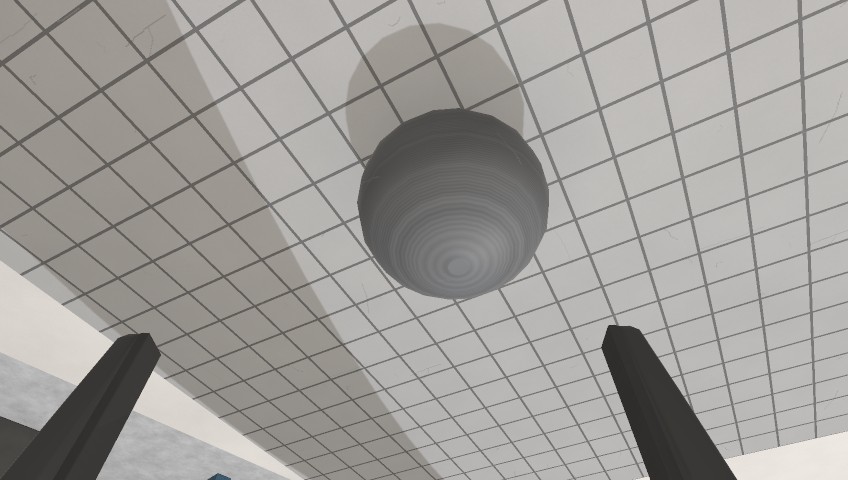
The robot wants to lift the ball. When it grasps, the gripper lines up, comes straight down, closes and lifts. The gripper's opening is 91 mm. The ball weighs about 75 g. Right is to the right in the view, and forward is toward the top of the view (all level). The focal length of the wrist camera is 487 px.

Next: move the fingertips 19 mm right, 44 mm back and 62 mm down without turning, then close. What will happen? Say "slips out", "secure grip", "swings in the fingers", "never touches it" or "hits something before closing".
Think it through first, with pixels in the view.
Open fingertips: [325, 288] and [578, 284]
Their height above the table: 37 mm
Way in: clear.
The fingers overlap it by 8 mm from their tips.
They meet a corner or a slope.
That's too steep for friction to hold.
Answer: slips out

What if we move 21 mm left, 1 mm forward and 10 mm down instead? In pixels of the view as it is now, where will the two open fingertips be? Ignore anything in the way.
[78, 305] and [495, 298]

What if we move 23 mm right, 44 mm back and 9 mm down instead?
[309, 421] and [642, 416]

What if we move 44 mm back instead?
[213, 453] and [565, 448]

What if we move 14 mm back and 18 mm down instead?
[205, 324] and [569, 317]
